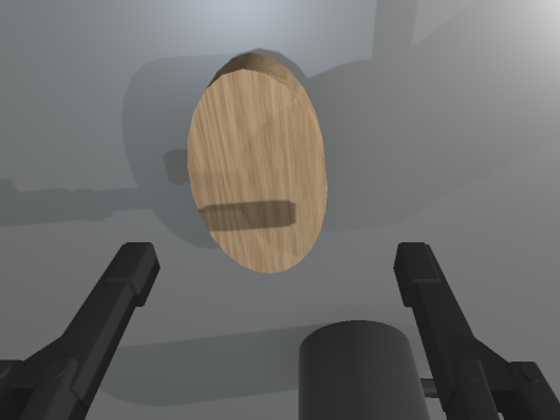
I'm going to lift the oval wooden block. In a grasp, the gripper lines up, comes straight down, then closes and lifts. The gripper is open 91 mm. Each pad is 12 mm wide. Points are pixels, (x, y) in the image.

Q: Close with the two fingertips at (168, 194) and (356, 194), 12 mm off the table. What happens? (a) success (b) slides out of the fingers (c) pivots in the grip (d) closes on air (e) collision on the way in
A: a
